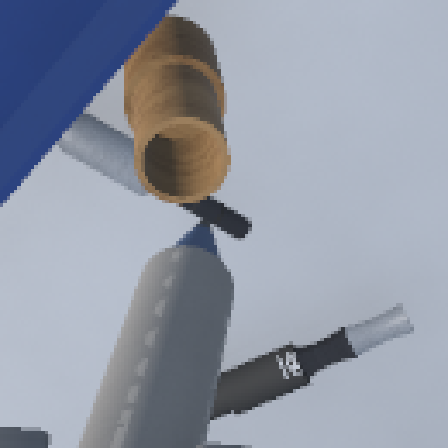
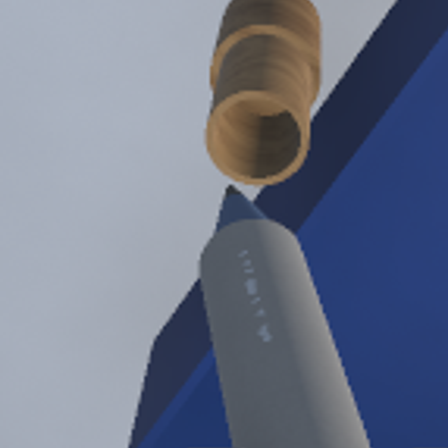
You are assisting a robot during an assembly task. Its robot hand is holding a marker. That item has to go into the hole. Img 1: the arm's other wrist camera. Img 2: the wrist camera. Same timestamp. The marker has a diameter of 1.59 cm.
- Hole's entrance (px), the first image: x=182, y=161
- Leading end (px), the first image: x=205, y=222
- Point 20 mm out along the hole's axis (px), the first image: x=187, y=204
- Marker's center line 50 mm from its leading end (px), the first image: x=165, y=366
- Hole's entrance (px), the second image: x=257, y=138
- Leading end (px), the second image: x=230, y=189
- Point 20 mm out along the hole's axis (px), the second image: x=251, y=185
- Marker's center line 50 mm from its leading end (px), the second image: x=275, y=354
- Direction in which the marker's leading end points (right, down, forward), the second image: [-0.19, -0.45, 0.87]
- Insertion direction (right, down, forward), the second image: [0.00, -0.44, 0.90]
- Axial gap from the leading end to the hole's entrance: 24.3 mm
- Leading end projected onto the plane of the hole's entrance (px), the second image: x=240, y=132
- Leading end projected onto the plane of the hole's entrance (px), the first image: x=196, y=168

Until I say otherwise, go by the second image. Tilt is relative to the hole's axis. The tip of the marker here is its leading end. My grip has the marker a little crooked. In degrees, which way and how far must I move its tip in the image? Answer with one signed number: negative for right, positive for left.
-11°

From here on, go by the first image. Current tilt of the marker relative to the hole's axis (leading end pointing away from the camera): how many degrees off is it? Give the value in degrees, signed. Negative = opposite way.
4
